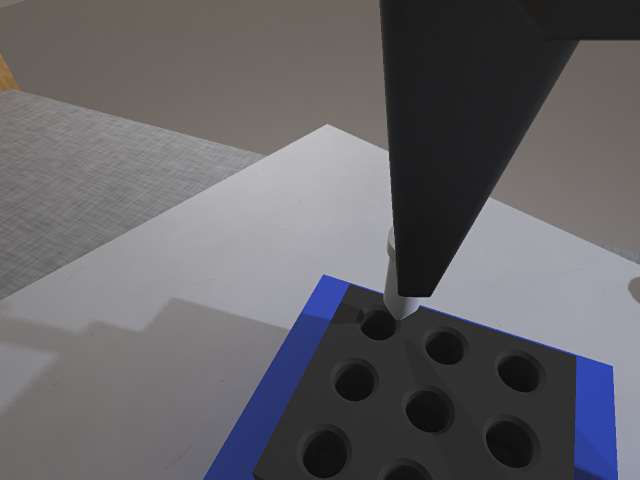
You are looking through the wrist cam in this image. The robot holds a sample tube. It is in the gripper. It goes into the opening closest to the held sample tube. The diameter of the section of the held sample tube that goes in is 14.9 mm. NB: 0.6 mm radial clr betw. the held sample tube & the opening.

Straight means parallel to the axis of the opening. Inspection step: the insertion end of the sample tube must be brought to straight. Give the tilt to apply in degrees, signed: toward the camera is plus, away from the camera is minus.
5°
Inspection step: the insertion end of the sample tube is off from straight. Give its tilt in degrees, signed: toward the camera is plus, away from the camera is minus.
-5°
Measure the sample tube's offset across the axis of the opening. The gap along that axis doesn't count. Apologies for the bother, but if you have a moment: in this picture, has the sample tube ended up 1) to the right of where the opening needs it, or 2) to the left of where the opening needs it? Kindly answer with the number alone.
1
